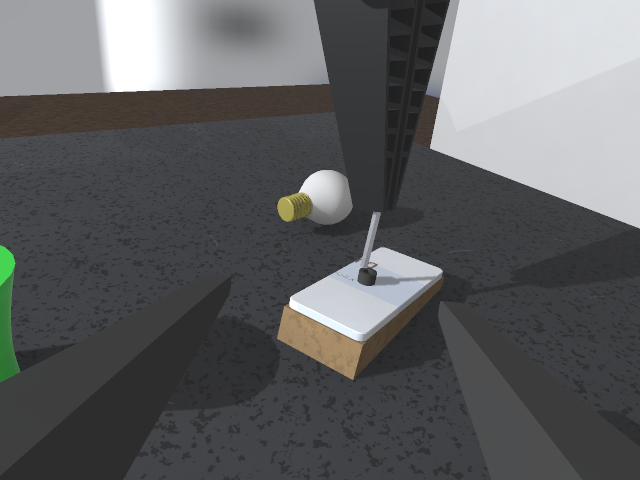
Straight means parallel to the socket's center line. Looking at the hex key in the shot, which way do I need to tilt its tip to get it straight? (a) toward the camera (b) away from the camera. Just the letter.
b

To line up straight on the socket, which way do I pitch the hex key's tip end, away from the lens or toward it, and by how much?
Away from the lens, 5°

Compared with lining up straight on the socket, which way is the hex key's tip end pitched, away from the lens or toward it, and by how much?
Toward the lens, 5°

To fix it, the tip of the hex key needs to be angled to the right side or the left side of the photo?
It needs to be angled to the right side.

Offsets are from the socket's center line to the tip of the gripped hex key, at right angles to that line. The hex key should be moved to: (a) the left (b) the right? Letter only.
b
